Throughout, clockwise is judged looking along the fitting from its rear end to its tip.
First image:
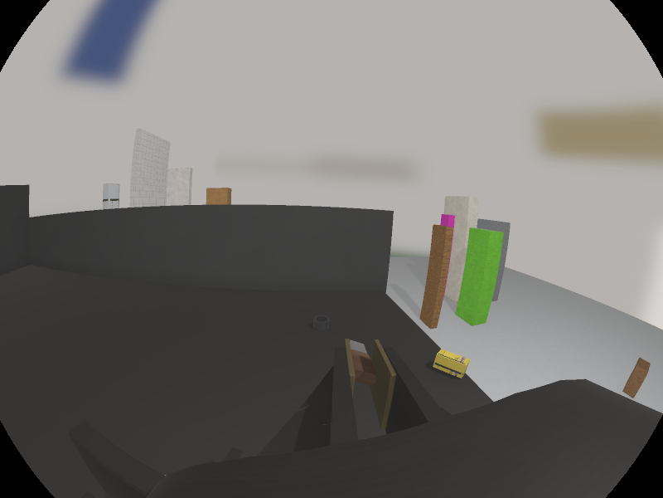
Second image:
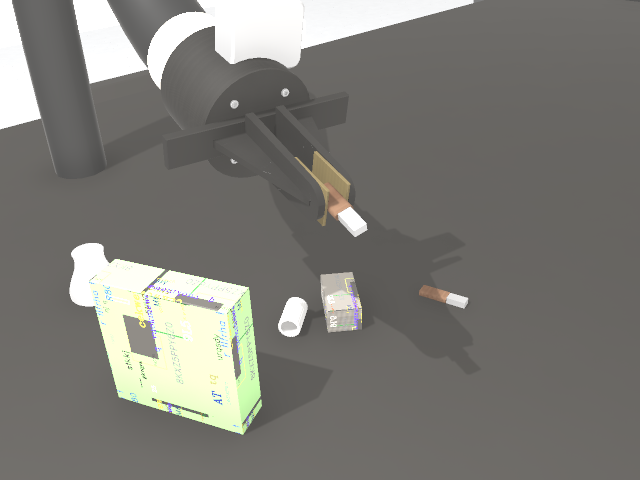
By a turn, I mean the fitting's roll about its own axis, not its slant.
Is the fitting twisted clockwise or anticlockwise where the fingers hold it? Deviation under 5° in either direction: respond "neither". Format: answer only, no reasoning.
Clockwise
